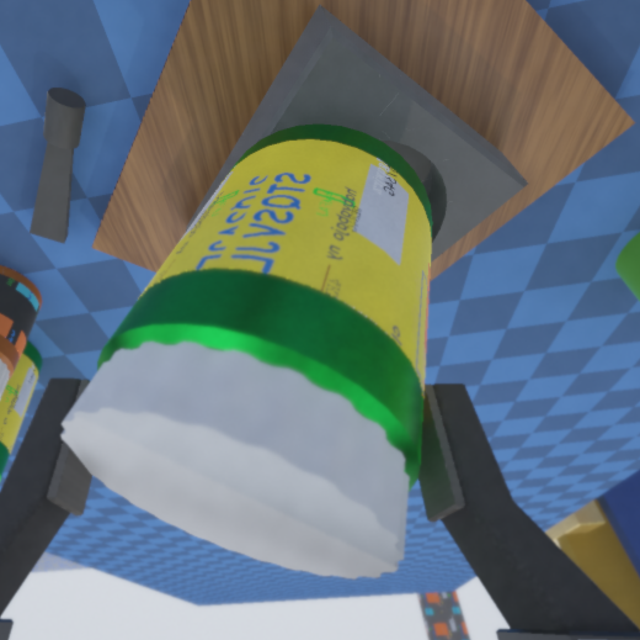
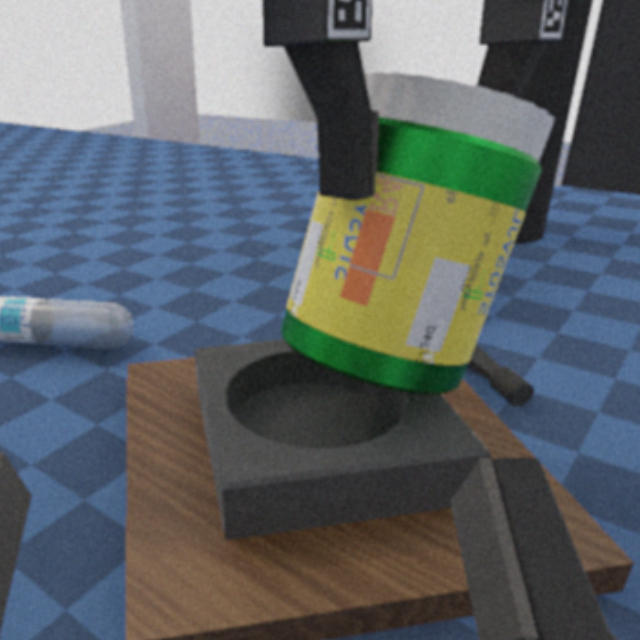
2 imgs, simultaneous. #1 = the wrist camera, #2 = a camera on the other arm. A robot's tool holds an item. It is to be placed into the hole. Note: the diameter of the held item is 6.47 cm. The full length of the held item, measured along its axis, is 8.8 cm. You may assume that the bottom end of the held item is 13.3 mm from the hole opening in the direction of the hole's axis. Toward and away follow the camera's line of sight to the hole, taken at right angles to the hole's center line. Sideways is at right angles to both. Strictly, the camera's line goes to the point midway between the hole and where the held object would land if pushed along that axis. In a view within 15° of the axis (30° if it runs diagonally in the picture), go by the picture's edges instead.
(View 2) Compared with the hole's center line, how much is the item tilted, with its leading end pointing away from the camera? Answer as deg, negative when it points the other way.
-15
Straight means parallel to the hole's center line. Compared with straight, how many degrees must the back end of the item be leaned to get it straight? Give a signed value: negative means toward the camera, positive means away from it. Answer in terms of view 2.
-15°
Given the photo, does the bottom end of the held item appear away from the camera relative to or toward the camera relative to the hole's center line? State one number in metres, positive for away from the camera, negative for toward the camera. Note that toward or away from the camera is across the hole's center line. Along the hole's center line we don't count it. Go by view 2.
0.0036
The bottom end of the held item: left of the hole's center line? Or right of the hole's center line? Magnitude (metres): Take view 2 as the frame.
Right, 0.0178 m
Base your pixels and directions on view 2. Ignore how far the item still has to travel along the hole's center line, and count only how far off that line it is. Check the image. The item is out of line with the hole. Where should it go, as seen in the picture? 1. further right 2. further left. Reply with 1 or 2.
2
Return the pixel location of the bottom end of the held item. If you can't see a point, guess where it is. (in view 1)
[320, 226]
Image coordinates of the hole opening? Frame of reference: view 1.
[350, 228]
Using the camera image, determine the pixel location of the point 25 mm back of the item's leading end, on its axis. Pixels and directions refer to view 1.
[302, 277]
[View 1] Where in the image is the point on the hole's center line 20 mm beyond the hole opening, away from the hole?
[362, 266]
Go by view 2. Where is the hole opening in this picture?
[314, 392]
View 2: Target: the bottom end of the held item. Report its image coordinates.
[366, 359]
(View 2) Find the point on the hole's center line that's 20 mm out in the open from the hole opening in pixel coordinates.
[316, 344]
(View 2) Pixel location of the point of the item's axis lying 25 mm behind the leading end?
[388, 292]
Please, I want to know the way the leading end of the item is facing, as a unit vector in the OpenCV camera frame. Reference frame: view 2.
[-0.24, 0.93, 0.29]
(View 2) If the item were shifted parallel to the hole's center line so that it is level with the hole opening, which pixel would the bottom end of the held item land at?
[364, 390]
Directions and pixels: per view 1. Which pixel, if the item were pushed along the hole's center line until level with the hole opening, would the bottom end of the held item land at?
[315, 202]
